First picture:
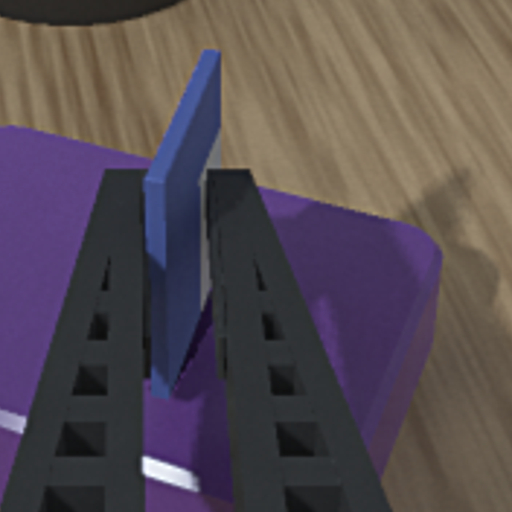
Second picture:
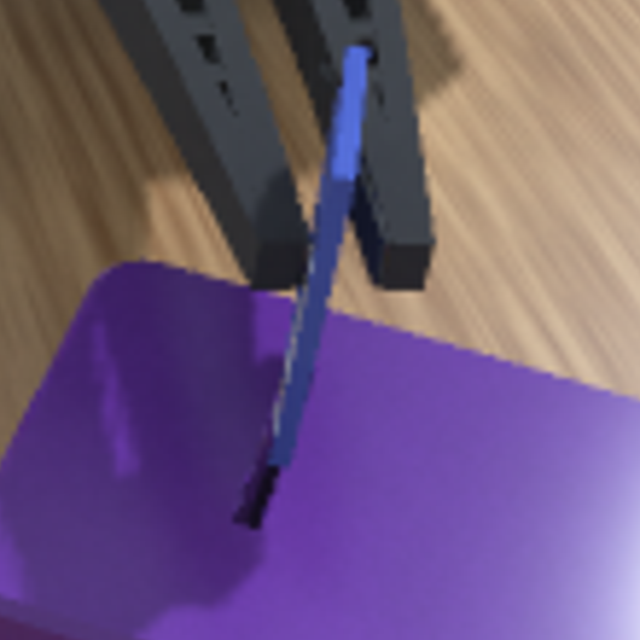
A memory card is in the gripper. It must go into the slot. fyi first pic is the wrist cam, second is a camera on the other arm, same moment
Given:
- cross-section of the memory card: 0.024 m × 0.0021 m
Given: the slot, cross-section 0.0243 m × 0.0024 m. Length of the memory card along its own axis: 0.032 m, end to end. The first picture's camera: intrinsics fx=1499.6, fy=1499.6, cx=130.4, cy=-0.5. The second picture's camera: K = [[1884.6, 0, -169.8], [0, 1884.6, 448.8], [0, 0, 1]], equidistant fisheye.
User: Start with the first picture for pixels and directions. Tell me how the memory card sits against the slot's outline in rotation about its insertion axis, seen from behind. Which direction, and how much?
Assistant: Counterclockwise, 7.0 degrees
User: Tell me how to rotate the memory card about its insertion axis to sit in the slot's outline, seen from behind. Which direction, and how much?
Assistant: Clockwise, 7.0 degrees
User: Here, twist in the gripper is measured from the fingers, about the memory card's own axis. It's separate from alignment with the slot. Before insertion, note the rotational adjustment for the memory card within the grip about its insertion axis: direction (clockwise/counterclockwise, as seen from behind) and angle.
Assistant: Counterclockwise, 16.9°
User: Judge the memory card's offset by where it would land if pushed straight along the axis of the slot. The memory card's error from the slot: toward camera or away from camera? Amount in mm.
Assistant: Toward camera, 4 mm.
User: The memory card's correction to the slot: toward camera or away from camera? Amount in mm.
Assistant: Away from camera, 4 mm.
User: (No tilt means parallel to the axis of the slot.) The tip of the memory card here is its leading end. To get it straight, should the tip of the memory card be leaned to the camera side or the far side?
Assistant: Lean it 3.0° to the camera side.
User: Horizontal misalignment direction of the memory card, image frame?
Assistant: left
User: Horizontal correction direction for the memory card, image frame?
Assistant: right
